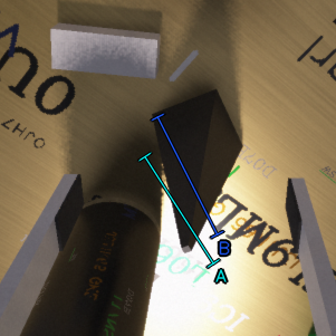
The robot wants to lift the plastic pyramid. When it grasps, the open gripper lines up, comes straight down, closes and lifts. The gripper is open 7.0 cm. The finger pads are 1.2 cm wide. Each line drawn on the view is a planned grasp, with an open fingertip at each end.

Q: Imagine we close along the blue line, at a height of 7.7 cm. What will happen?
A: It's held firmly, and lifts cleanly.
